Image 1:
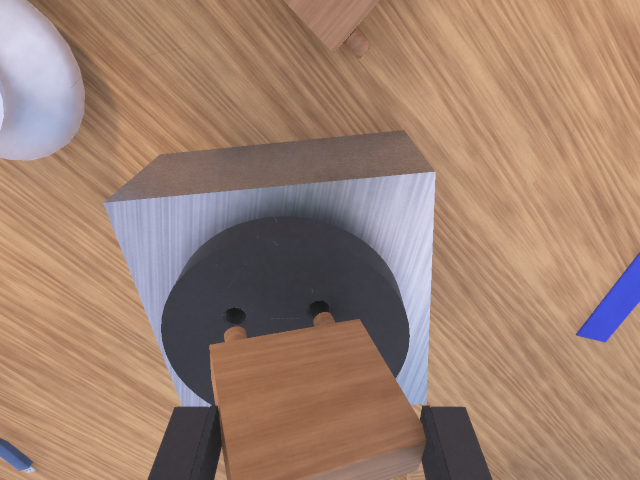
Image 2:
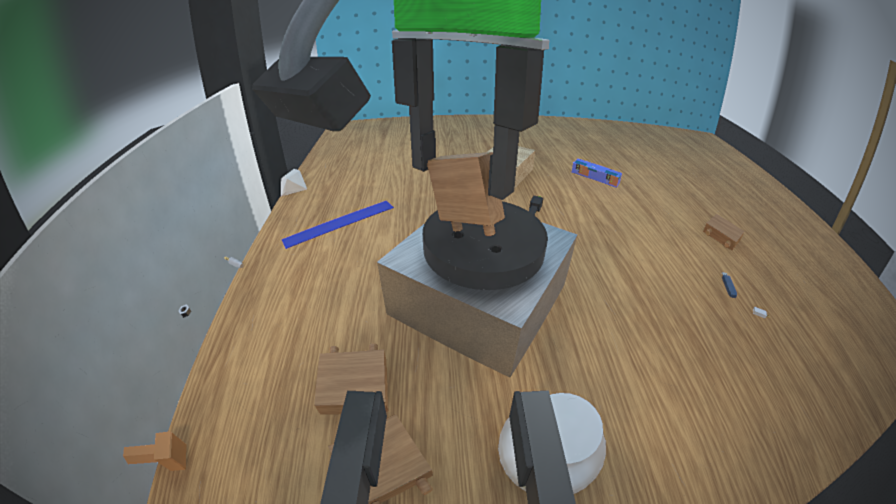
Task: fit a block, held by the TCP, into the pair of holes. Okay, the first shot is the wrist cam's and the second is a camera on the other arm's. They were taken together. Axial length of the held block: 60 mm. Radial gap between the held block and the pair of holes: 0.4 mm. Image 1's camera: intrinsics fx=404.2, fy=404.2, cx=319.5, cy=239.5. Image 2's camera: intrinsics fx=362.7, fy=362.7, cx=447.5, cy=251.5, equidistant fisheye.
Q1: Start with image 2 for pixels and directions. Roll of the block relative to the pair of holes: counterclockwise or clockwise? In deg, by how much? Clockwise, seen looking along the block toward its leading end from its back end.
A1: 11.4° clockwise
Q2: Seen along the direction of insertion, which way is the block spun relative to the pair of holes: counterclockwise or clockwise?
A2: It's spun clockwise.
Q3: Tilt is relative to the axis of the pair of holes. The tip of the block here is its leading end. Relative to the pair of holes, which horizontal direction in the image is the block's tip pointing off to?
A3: Right
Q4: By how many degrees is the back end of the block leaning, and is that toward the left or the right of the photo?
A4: 13.0°, toward the left.
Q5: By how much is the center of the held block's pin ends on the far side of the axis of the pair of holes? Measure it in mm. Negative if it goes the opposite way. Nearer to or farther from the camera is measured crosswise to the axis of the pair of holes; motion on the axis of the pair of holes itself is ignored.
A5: -0.5
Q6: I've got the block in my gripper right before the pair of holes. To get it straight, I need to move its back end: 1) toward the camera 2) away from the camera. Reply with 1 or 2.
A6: 1
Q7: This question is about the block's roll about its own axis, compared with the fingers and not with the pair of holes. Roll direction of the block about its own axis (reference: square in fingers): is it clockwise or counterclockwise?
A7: clockwise
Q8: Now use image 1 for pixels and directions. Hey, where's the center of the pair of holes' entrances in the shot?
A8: (277, 314)
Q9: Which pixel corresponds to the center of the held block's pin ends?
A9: (280, 325)
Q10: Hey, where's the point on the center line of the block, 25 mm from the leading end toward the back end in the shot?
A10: (299, 377)
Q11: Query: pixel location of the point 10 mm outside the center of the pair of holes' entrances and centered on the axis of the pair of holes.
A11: (274, 330)
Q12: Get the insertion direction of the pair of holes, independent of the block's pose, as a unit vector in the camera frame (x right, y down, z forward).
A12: [0.00, -0.48, 0.88]
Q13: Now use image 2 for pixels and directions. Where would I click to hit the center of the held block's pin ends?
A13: (473, 232)
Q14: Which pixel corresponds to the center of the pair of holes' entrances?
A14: (476, 241)
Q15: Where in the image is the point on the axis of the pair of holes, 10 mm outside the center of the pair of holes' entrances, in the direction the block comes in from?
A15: (477, 231)
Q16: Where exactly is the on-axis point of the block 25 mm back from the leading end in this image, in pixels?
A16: (467, 201)
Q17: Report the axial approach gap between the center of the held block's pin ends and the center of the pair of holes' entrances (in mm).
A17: 9.2
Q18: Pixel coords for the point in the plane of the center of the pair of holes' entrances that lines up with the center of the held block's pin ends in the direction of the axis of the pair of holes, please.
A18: (473, 241)
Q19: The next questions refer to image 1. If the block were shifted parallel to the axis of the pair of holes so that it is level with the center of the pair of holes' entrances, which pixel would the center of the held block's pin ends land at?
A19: (282, 310)
